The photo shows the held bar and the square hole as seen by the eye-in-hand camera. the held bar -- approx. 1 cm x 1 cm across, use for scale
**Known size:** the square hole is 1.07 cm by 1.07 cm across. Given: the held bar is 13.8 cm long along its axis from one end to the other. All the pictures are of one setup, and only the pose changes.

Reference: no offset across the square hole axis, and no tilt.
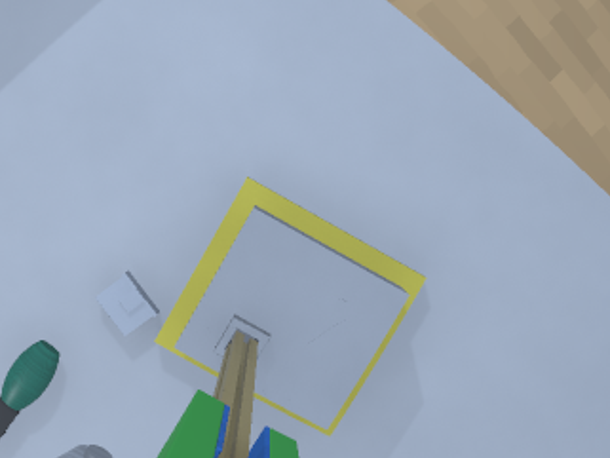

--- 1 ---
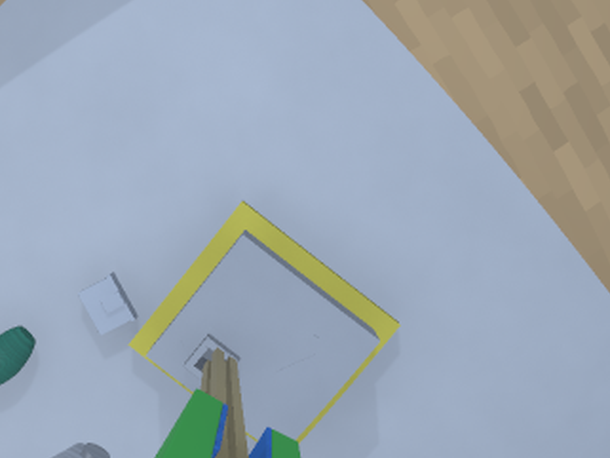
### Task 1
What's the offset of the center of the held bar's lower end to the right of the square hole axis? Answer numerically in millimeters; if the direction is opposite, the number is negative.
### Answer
+3.4
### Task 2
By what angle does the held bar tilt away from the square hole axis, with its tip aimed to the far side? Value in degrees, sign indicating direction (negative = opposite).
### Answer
+5
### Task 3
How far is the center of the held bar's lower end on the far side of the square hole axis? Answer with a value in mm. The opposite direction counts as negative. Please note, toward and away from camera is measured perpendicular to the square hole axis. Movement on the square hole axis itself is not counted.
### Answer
-4.4
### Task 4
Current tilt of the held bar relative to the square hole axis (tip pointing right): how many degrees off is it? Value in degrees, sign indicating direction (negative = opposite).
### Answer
-3
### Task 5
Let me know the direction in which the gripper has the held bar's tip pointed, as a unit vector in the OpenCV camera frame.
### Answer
[-0.03, 0.07, 1.00]

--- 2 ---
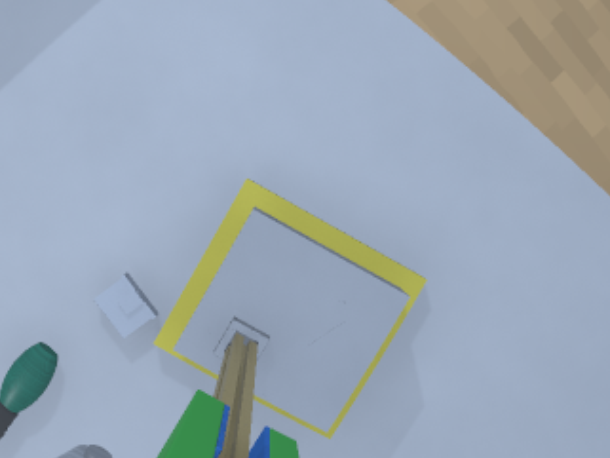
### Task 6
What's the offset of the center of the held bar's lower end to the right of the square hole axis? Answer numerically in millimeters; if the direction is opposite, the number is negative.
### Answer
0.0
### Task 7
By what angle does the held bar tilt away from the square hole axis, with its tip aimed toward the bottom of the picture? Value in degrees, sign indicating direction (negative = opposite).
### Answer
0
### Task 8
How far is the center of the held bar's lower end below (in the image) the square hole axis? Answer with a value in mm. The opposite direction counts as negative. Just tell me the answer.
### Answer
+0.4
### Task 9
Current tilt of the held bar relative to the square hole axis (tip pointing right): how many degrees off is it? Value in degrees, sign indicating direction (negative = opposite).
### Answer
0
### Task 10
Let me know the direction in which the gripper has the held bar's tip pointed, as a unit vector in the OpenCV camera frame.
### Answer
[0.04, 0.02, 1.00]

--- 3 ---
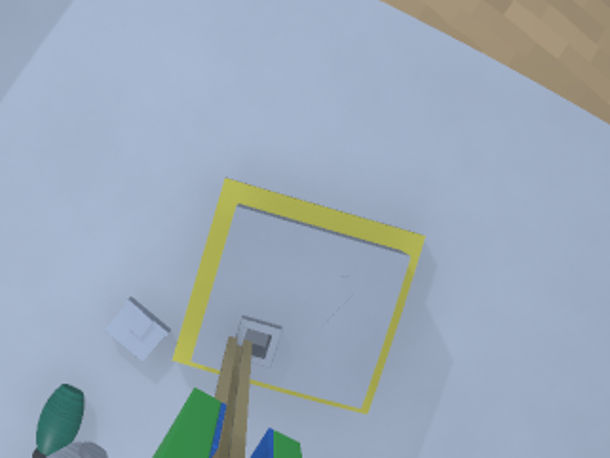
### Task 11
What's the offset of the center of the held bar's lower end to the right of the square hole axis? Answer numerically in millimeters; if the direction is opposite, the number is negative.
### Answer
-7.6
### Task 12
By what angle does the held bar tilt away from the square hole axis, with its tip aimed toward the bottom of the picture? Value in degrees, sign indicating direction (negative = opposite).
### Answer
+1
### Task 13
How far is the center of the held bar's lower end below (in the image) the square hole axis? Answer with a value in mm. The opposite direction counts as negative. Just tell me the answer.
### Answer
+2.7
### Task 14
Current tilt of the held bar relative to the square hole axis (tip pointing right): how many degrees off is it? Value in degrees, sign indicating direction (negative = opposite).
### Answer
-1
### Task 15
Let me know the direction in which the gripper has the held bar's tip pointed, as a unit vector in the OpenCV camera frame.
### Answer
[0.03, 0.02, 1.00]

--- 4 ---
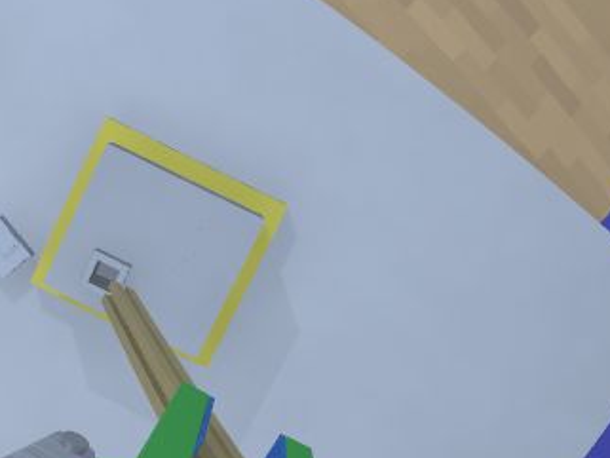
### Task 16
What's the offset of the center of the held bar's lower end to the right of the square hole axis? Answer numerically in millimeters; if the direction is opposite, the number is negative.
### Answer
+8.8
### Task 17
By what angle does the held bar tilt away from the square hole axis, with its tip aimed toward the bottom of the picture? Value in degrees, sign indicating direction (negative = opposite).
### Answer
-8
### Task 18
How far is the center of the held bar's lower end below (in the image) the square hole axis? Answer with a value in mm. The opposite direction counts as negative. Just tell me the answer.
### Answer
+3.4
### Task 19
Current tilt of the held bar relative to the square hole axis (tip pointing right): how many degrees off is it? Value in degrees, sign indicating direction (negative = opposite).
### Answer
-19
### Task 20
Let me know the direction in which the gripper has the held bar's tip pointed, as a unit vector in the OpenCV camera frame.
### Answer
[-0.35, -0.17, 0.92]

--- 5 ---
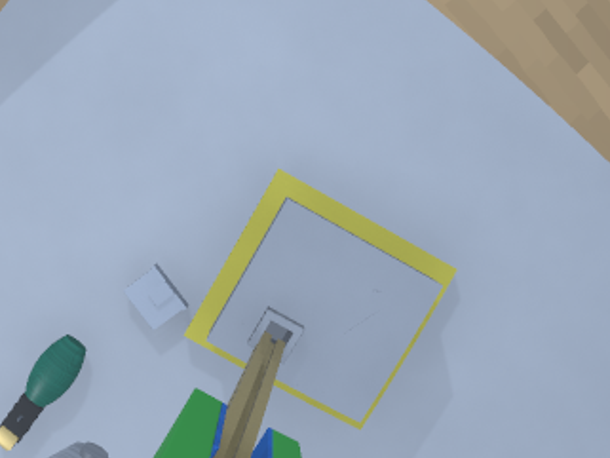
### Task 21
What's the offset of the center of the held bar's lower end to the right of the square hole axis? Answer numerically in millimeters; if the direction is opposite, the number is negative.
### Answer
-2.7
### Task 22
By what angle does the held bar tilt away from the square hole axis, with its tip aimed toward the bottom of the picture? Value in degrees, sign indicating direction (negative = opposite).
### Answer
0
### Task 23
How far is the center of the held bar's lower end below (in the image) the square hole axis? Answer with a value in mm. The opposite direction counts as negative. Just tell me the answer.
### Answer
+3.9
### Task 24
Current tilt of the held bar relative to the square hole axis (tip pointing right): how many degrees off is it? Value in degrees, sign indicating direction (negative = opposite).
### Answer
+5
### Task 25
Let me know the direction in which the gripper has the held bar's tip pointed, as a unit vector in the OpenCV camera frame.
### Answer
[0.14, 0.00, 0.99]
